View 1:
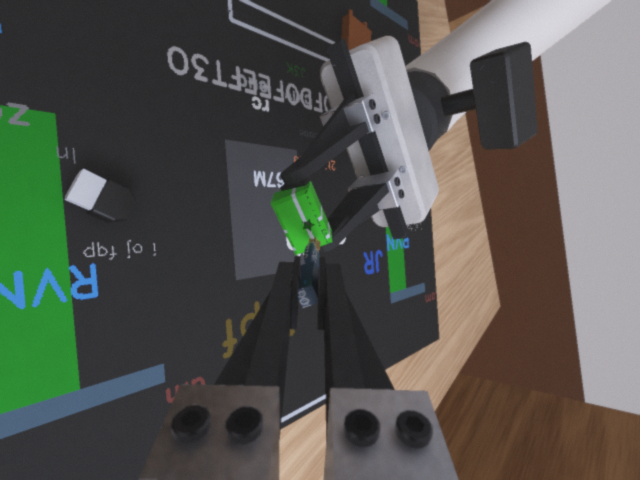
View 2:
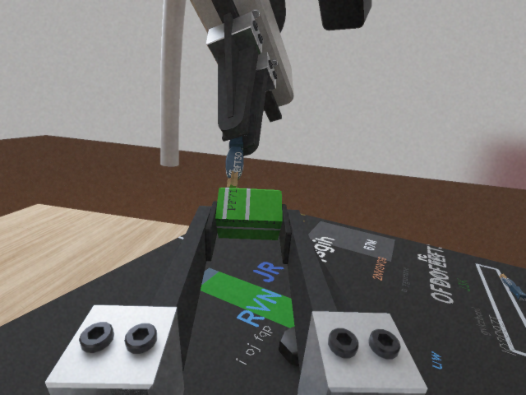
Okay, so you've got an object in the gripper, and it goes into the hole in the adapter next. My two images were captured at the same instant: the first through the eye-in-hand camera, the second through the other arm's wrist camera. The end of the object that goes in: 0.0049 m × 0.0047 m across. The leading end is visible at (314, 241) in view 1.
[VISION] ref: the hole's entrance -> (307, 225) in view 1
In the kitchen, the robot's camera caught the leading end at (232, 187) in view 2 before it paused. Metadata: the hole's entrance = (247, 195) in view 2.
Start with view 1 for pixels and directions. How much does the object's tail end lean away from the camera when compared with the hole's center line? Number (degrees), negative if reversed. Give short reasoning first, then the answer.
Leading end at (314, 241)
30 mm back along its center line: (309, 278)
If it were straight, that would be at (313, 277)
The difference has a component of 1.7 px away from the camera
At about 2.5 px/mm, that's 1.7 / 2.5 = 0.7 mm
Its tail end leans asin(0.7 / 30) = 1° that way, so its leading end points toward the camera
=> 1
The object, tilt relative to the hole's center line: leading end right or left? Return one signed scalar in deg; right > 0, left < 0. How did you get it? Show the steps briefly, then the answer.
Leading end at (314, 241)
30 mm back along its center line: (309, 278)
If it were straight, that would be at (313, 277)
The difference has a component of 3.9 px left
At about 2.88 px/mm, that's 3.9 / 2.88 = 1.4 mm
Its tail end leans asin(1.4 / 30) = 3° that way, so its leading end points right
=> 3
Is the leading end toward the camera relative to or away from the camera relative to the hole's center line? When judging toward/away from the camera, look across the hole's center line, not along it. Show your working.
View 1: leading end at (314, 241), hole at (307, 225)
View 2: leading end at (232, 187), hole at (247, 195)
Let g be the gap along the axis, d the offset away from view 1's camera, and s the offset to the right in view 1
s ≈ 3.1 mm
In view 1 it looks 6.7 mm out along the axis: 0.37 g + 0.93 d - 0.03 s = 6.7
In view 2 it looks 3.1 mm out along the axis: 0.83 g - 0.24 d + 0.5 s = 3.1
Solving: g = 3.6 mm, d = 5.9 mm
=> away
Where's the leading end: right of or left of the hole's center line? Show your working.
Leading end at (314, 241), hole at (307, 225)
Gap along the axis ≈ 3.5 mm
Pushed straight in, it lands at (314, 238)
Its miss has a component of 7.3 px right
Scale that way ≈ 2.34 px/mm
Offset = 7.3 / 2.34 = 3.1 mm
=> right
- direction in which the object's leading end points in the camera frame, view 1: [0.04, -0.43, 0.90]
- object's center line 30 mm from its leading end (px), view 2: (236, 140)
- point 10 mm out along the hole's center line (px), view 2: (248, 177)
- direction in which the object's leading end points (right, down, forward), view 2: [-0.01, 0.81, -0.59]
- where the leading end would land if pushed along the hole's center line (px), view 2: (231, 194)
